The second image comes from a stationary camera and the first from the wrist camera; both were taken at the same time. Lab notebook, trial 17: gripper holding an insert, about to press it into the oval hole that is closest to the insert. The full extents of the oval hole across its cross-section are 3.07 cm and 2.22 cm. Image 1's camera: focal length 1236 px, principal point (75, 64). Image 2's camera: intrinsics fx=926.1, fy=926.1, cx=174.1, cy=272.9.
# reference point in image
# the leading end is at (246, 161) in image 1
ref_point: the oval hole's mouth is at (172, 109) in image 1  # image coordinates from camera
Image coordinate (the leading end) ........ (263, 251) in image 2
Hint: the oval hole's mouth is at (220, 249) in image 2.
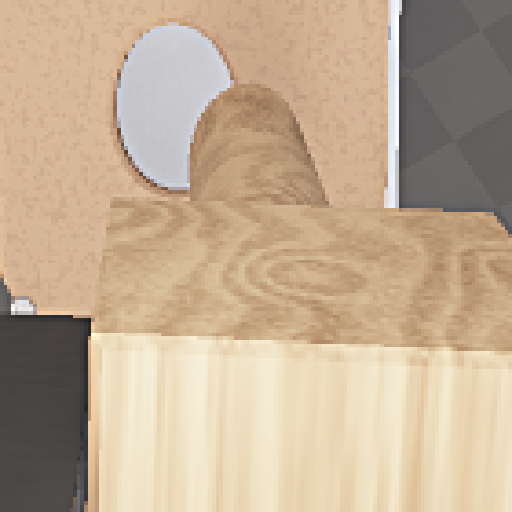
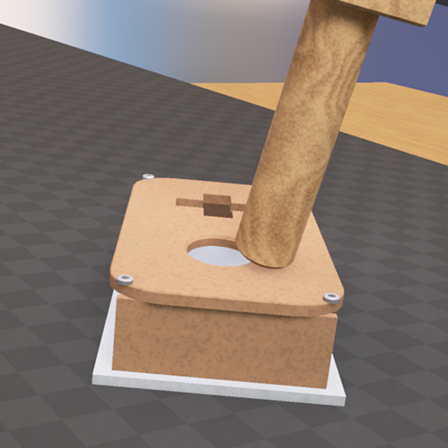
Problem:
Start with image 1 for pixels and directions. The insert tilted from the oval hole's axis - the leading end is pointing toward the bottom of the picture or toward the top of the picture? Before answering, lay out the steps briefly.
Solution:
Leading end at (246, 161)
50 mm back along its center line: (267, 267)
If it were straight, that would be at (201, 235)
The difference has a component of 29.8 px toward the bottom of the picture
At about 7.17 px/mm, that's 29.8 / 7.17 = 4.2 mm
Its back end leans asin(4.2 / 50) = 5° that way, so its leading end points toward the top of the picture
Final answer: Up
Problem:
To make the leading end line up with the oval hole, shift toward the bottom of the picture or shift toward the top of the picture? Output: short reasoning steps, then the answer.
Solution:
Leading end at (246, 161), oval hole at (172, 109)
Gap along the axis ≈ 3.4 mm
Pushed straight in, it lands at (248, 157)
Its miss has a component of 43.8 px toward the bottom of the picture
Scale that way ≈ 5.52 px/mm
Offset = 43.8 / 5.52 = 7.9 mm
Final answer: Up
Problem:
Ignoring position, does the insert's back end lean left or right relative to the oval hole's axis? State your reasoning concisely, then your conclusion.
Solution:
Leading end at (246, 161)
50 mm back along its center line: (267, 267)
If it were straight, that would be at (201, 235)
The difference has a component of 65.3 px right
At about 7.39 px/mm, that's 65.3 / 7.39 = 8.8 mm
Its back end leans asin(8.8 / 50) = 10° that way, so its leading end points left
Final answer: Right
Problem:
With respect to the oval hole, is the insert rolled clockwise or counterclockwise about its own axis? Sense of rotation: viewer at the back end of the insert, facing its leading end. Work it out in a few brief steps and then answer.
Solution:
Across its leading end, its midline runs from (195, 159) to (296, 163)
Matched to the oval hole, that would run from (195, 161) to (296, 160)
So it's rolled about 3° clockwise
Final answer: Clockwise
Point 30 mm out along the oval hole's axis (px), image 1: (138, 140)
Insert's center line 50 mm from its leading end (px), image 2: (312, 104)
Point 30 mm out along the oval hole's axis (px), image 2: (229, 161)
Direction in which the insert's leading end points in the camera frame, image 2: [-0.25, 0.87, 0.41]
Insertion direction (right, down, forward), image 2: [-0.08, 0.94, 0.34]
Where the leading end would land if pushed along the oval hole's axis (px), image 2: (262, 261)
